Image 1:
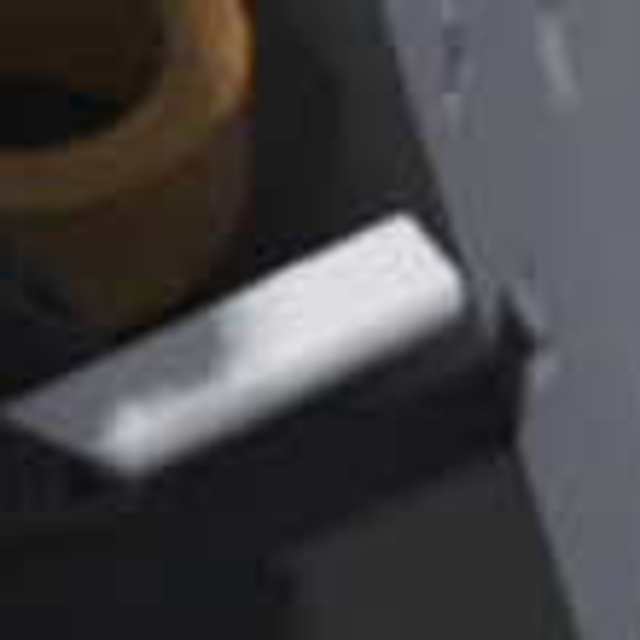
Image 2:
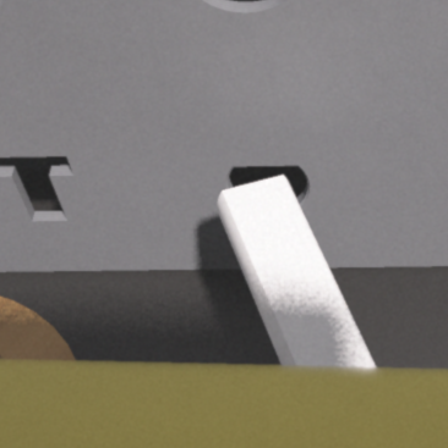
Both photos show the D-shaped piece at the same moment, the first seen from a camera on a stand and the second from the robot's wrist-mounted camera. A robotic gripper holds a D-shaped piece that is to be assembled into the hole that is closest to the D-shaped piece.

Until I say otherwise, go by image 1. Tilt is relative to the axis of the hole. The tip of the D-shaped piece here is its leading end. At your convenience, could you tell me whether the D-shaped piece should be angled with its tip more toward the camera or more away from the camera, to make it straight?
Toward
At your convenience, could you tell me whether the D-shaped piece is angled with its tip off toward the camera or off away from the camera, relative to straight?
Away
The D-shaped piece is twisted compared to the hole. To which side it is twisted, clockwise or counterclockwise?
Clockwise
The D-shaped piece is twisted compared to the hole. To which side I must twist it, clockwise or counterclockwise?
Counterclockwise
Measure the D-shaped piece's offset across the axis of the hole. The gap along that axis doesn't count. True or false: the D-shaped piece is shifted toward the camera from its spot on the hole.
True
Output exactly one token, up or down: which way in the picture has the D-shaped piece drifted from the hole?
up
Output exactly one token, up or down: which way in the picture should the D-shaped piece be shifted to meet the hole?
down
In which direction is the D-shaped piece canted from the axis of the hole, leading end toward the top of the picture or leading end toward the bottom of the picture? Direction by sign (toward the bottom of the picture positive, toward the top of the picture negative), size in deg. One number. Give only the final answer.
-18
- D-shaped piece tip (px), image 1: [430, 269]
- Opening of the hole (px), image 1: [535, 320]
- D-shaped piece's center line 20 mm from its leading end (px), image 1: [235, 364]
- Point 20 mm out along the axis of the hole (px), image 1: [312, 345]
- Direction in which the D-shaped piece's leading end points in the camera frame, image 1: [0.88, -0.37, 0.29]
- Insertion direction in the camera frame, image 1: [0.99, -0.10, 0.06]
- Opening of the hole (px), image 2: [267, 186]
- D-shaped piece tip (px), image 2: [253, 198]
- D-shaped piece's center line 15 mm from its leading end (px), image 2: [291, 284]
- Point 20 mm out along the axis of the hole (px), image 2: [261, 293]
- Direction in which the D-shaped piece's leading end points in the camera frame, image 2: [-0.36, -0.83, 0.42]
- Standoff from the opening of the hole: 9.5 mm
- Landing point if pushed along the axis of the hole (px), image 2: [257, 149]
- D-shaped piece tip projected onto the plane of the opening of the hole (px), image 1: [537, 257]
